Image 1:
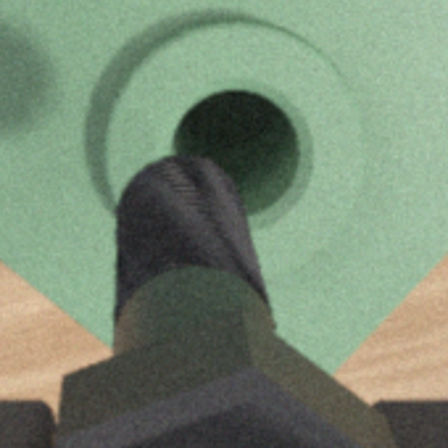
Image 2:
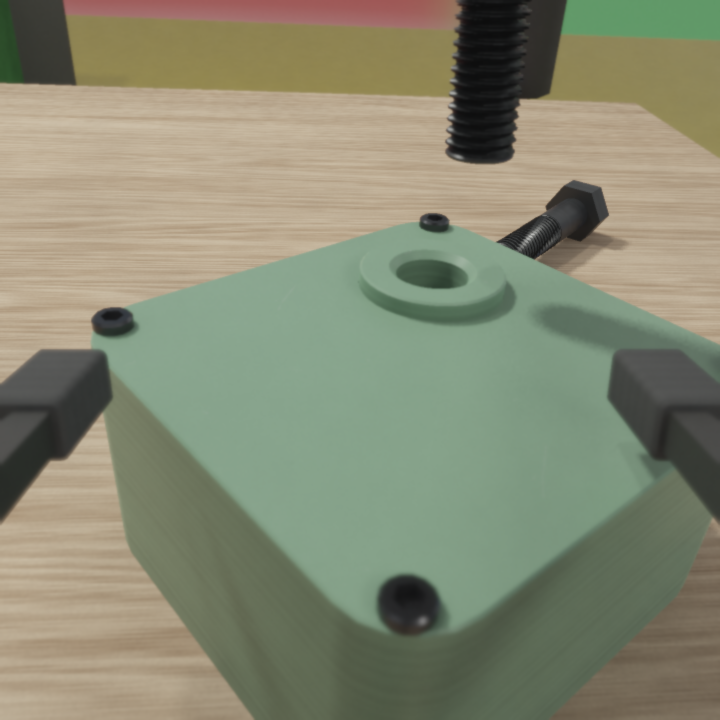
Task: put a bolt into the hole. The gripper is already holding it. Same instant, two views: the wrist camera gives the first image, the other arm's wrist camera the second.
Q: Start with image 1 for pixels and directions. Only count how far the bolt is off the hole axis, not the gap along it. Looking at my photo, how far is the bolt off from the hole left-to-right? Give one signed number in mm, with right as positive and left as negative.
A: -5.5 mm

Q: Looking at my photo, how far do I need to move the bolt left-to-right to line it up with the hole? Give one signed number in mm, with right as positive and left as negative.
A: +5.5 mm

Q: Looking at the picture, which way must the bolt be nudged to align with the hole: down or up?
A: Up

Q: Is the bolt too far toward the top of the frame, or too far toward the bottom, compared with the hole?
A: Too far toward the bottom

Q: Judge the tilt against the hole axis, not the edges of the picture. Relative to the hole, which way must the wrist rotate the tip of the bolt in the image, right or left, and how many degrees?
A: Right, 2 degrees

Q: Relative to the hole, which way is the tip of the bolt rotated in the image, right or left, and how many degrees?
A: Left, 2 degrees

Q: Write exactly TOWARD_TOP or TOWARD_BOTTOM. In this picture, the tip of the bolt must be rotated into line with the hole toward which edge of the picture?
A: TOWARD_BOTTOM

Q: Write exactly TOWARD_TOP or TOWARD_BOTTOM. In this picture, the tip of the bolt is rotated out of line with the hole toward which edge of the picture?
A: TOWARD_TOP

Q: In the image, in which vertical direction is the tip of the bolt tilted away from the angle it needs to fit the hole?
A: Up
